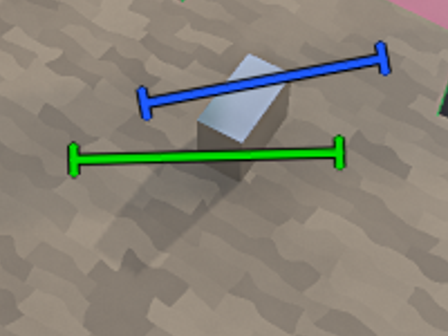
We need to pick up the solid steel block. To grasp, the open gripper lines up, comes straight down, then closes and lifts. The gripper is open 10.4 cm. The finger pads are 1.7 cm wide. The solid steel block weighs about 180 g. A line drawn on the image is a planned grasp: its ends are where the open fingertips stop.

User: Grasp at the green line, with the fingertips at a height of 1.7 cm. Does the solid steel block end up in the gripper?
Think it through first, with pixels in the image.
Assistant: Open fingertips: (73, 159) and (339, 152)
Way in: clear.
The fingers overlap it by 1.2 cm from their tips.
They meet a corner or a slope.
That's too steep for friction to hold.
Answer: No.
